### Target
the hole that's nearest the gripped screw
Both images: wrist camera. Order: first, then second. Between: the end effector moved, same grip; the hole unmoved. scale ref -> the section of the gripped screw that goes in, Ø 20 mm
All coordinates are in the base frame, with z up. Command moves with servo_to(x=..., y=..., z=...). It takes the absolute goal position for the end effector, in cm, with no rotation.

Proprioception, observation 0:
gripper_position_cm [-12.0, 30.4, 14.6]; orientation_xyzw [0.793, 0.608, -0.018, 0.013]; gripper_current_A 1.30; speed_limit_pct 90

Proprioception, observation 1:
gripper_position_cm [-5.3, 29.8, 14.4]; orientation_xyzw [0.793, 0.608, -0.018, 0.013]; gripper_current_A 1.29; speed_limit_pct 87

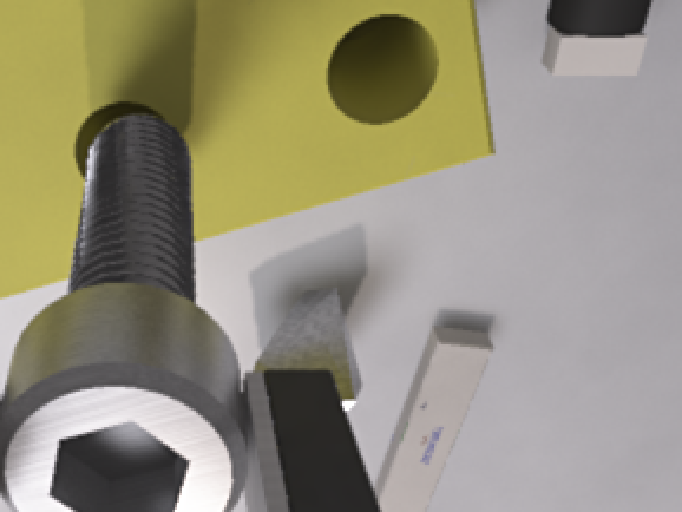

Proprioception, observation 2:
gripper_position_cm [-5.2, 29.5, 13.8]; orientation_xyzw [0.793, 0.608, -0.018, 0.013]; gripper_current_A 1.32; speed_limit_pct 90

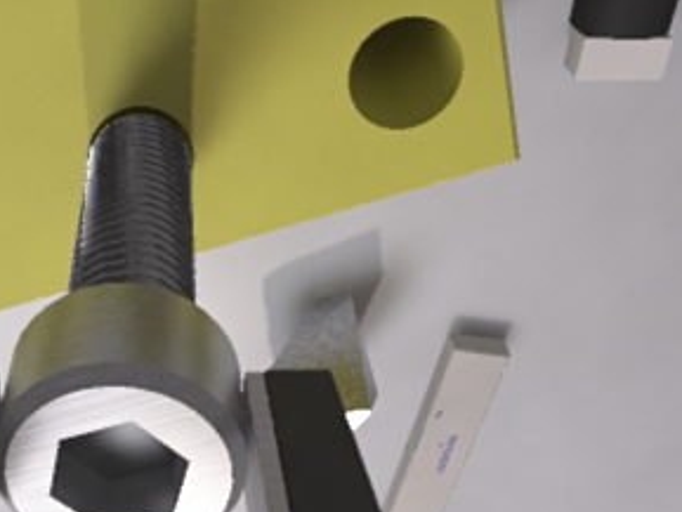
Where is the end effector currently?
[-5.2, 29.5, 13.8]

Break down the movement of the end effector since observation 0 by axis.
[6.8, -0.9, -0.8]

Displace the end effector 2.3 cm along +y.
servo_to(x=-5.2, y=31.8, z=13.8)

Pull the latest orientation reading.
[0.793, 0.608, -0.018, 0.013]
